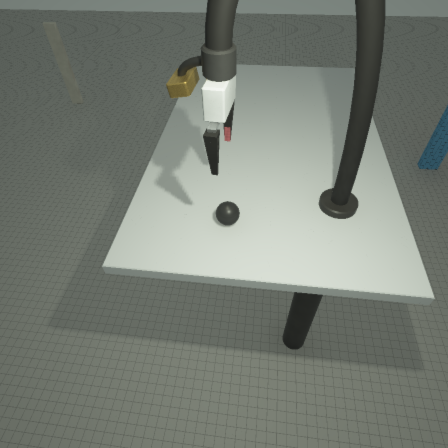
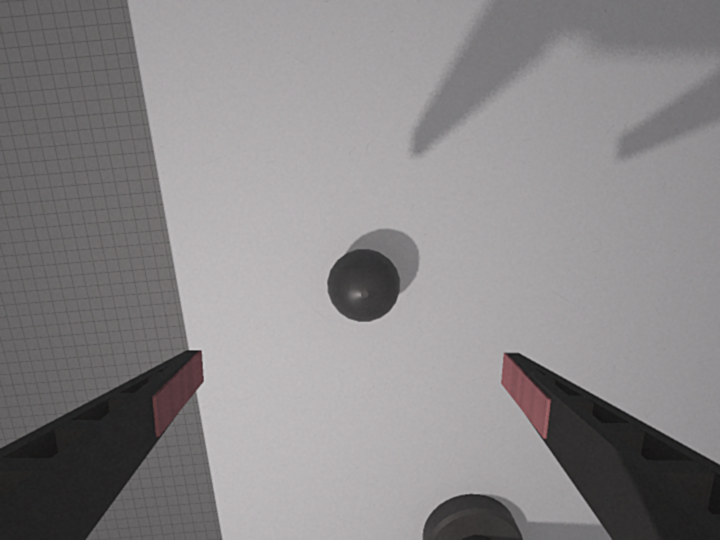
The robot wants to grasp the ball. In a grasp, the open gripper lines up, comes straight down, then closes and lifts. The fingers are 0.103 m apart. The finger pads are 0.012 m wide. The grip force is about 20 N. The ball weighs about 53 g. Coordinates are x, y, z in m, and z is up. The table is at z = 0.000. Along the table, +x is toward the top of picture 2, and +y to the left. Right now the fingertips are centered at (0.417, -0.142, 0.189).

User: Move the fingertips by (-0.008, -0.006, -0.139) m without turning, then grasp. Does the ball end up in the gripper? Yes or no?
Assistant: No
